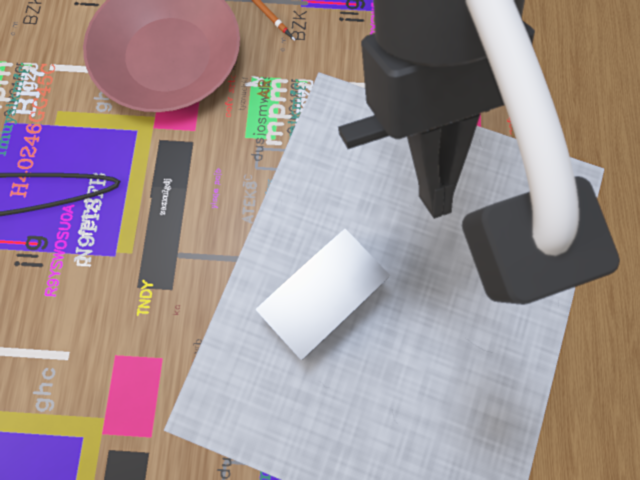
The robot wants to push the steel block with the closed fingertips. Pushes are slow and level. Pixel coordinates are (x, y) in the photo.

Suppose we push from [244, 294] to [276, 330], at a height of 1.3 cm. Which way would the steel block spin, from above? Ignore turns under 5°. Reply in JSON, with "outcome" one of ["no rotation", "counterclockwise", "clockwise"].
{"outcome": "counterclockwise"}
